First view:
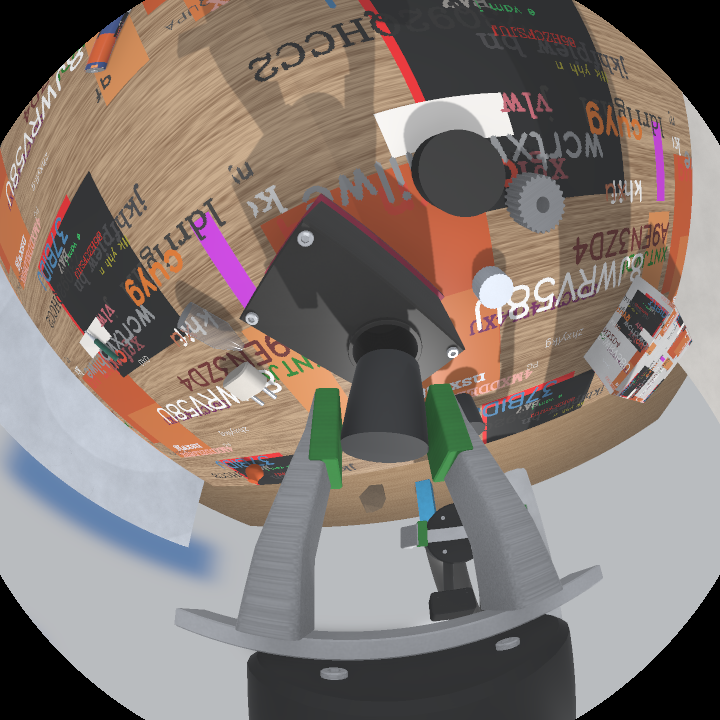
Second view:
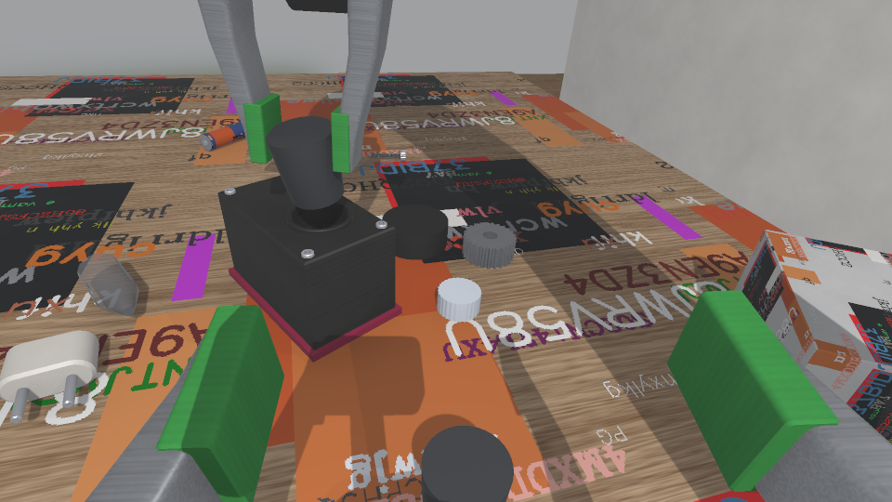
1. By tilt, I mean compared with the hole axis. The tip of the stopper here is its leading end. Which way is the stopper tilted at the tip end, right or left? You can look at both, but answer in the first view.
Right

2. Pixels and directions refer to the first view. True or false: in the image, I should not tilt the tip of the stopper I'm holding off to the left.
False

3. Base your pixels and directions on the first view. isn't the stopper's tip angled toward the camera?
yes

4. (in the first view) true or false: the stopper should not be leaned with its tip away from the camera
false

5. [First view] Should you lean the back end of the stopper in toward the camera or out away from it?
toward
